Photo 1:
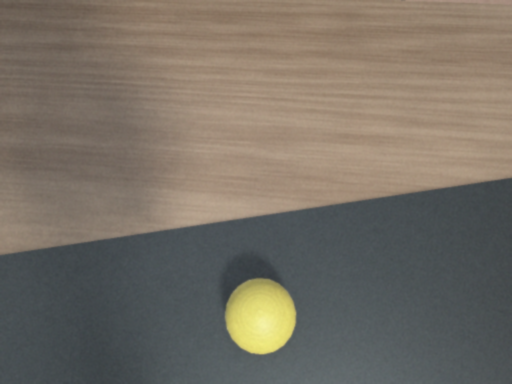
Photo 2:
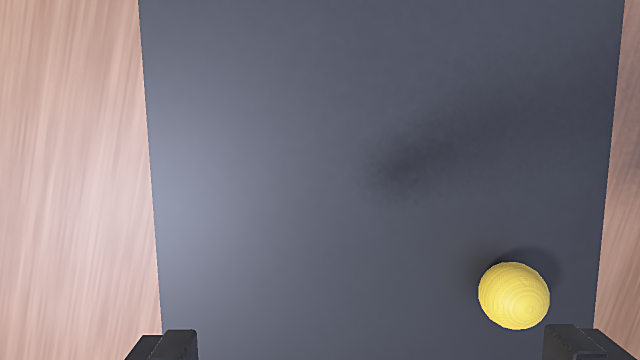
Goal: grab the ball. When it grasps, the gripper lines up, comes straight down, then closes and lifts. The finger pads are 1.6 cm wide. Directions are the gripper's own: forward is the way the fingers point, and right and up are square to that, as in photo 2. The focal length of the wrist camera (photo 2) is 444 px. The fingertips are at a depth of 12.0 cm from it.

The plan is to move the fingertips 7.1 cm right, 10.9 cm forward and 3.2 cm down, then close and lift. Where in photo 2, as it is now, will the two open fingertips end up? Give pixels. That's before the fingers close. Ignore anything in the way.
(390, 297) and (565, 294)

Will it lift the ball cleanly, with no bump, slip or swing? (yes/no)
yes

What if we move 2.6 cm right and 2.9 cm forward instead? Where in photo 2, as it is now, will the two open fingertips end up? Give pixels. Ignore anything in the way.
(299, 311) and (575, 308)

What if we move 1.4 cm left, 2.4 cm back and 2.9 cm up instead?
(93, 299) and (542, 293)

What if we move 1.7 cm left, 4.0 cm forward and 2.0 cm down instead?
(183, 351) and (437, 347)

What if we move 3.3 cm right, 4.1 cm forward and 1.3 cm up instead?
(320, 263) and (579, 260)
